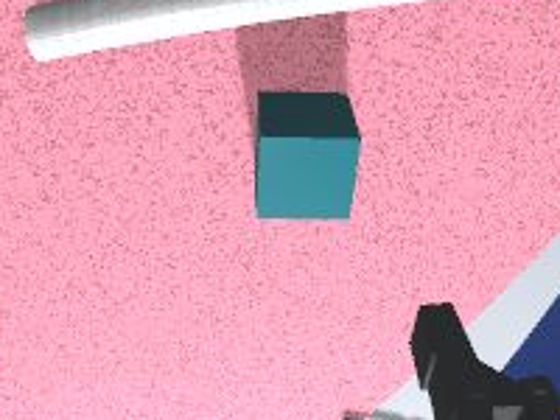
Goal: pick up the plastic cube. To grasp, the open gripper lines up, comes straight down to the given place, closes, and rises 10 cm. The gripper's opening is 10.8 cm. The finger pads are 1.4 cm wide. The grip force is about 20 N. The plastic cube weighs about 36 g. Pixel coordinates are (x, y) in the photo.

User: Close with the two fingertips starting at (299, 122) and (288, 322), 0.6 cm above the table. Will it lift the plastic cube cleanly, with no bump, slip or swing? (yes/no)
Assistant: no
